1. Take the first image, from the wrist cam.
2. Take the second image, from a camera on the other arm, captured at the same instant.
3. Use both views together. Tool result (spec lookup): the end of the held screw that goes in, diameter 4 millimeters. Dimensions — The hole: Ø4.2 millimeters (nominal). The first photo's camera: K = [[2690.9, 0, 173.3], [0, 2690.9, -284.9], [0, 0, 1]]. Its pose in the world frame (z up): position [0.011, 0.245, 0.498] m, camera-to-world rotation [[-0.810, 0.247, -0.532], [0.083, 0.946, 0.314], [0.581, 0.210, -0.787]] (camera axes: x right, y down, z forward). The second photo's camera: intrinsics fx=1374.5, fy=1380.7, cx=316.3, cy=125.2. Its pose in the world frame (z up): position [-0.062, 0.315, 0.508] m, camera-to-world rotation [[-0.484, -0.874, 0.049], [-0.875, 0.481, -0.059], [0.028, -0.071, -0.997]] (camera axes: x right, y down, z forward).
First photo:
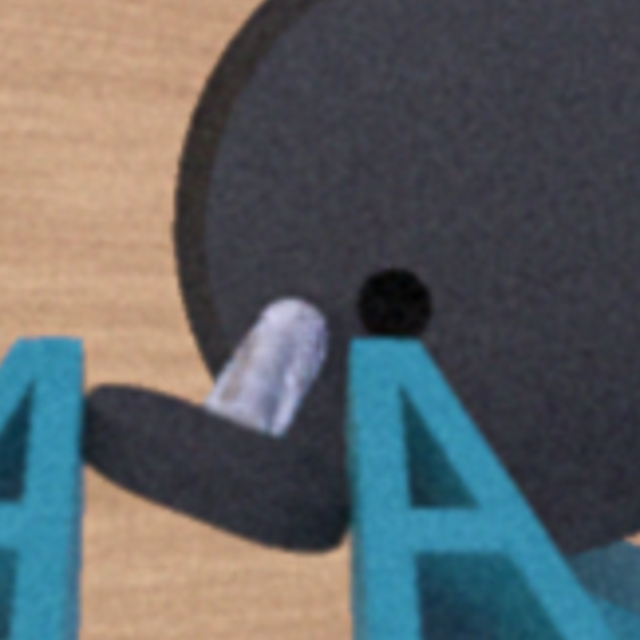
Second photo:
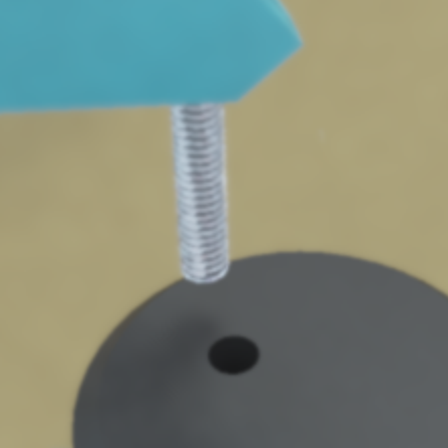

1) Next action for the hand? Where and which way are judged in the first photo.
Shift the held screw 5.0 mm to the right and 0.8 mm toward the top of the picture. Then guide it straight in.
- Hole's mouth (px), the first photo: (394, 306)
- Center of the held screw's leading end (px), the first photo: (292, 337)
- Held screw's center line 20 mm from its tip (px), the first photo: (242, 421)
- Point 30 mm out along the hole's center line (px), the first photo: (340, 436)
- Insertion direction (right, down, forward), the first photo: [0.16, 0.02, 0.99]
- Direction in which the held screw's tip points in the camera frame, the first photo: [0.16, 0.03, 0.99]
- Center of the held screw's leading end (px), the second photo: (204, 267)
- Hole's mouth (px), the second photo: (233, 354)
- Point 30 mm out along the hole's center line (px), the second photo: (220, 52)
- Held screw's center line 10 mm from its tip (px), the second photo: (200, 173)
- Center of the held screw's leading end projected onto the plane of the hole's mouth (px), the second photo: (207, 314)
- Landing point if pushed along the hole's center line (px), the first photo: (304, 317)
